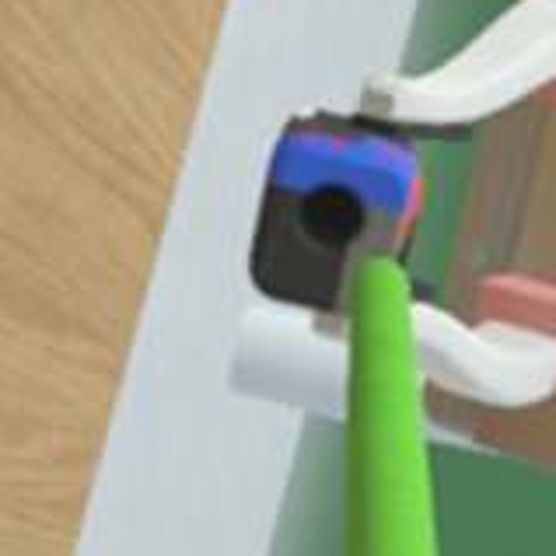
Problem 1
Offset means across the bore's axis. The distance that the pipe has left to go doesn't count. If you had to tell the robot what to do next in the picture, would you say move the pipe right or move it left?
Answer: I'd say move it left.
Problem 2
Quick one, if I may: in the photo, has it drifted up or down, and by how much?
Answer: Down, 6.6 mm
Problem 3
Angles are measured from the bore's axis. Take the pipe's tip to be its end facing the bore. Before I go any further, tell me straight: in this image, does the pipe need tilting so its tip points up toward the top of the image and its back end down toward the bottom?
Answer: No
